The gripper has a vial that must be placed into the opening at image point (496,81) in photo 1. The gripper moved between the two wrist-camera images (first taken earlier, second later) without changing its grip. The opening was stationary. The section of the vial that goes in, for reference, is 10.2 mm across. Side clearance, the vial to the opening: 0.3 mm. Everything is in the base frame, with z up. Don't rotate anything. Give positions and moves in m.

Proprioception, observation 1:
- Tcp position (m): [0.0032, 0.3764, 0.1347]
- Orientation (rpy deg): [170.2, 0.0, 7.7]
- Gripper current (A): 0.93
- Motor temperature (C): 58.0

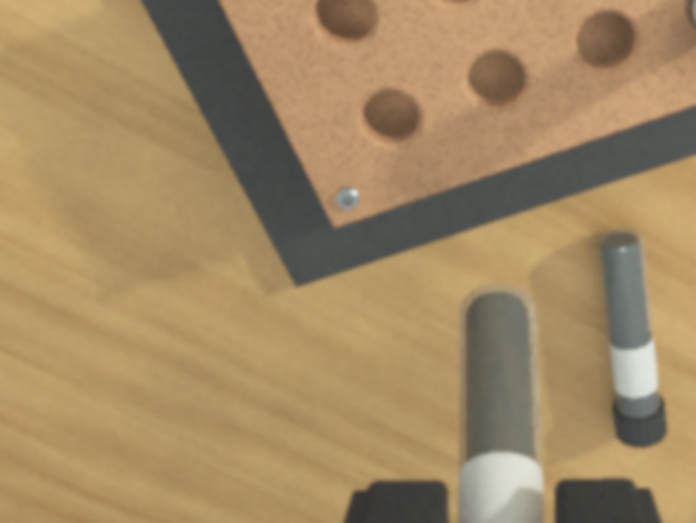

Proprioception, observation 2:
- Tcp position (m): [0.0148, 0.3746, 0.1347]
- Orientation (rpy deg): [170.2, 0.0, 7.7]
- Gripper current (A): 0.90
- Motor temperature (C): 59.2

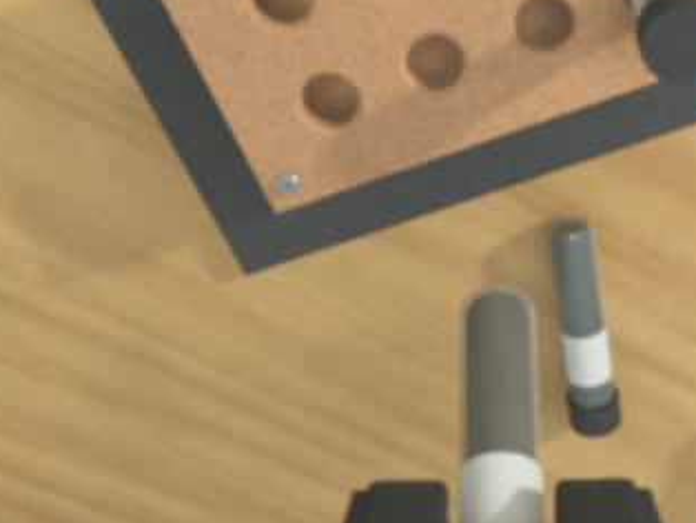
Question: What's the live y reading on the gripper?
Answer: 0.3746 m
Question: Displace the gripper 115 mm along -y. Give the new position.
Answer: [0.0148, 0.2596, 0.1347]
